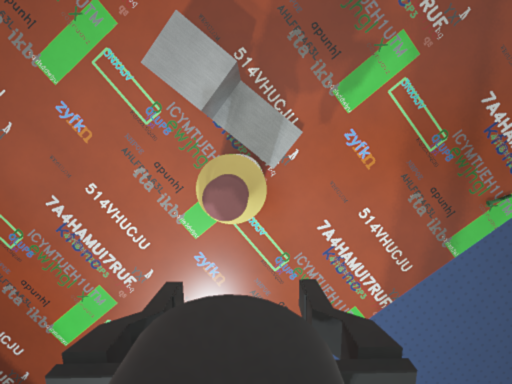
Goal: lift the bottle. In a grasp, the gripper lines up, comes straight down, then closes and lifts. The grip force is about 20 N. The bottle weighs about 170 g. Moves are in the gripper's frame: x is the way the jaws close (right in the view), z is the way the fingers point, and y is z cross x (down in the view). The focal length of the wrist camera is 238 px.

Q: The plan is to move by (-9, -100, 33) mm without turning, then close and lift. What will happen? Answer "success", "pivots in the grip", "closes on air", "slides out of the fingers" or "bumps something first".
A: closes on air
